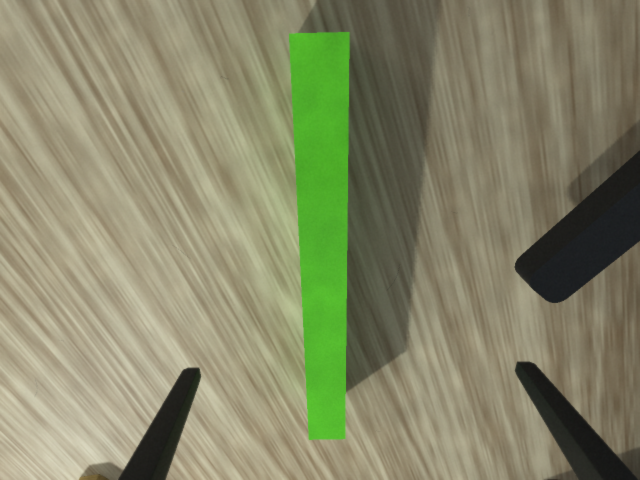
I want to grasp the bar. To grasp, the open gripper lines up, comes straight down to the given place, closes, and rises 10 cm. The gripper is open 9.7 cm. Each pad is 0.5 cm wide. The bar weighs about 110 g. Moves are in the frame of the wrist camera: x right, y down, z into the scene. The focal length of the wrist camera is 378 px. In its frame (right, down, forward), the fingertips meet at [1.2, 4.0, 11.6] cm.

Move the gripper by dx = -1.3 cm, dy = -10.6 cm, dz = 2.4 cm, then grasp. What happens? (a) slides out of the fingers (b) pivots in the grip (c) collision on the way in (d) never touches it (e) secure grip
e

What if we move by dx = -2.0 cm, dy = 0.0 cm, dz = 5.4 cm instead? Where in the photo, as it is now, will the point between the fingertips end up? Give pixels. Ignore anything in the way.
[300, 328]

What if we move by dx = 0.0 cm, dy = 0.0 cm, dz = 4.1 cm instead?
[347, 335]

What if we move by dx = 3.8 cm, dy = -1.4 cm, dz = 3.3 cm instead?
[444, 304]

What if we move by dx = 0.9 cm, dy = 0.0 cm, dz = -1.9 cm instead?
[401, 394]

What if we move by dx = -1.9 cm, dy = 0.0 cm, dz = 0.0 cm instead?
[297, 369]

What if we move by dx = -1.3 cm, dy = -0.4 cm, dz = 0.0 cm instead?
[316, 355]

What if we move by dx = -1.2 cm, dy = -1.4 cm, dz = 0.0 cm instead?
[317, 324]

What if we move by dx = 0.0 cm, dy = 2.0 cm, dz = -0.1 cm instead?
[357, 434]
